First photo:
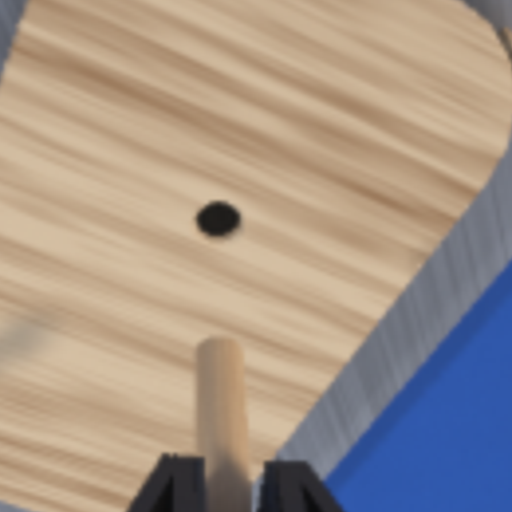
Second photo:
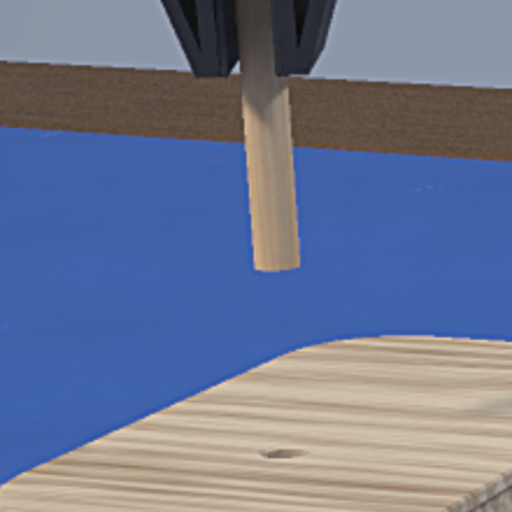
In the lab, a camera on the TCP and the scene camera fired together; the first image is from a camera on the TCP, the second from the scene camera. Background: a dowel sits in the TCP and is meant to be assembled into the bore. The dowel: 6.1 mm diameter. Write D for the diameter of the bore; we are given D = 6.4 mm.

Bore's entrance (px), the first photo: (217, 224)
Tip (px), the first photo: (218, 355)
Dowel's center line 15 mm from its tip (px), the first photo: (221, 439)
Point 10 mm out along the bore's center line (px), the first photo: (219, 266)
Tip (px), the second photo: (277, 266)
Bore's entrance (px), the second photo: (286, 451)
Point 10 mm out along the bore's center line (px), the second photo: (281, 380)
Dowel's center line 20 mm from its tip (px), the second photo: (267, 120)
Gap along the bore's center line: 25 mm
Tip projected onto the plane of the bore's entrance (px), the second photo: (289, 446)
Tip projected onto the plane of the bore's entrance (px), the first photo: (215, 240)
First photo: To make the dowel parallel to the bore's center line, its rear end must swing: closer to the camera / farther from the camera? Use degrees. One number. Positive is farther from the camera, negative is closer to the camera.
-1
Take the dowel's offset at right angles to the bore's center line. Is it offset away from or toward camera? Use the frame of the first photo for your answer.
Away
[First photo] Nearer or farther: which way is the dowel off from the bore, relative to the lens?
Farther
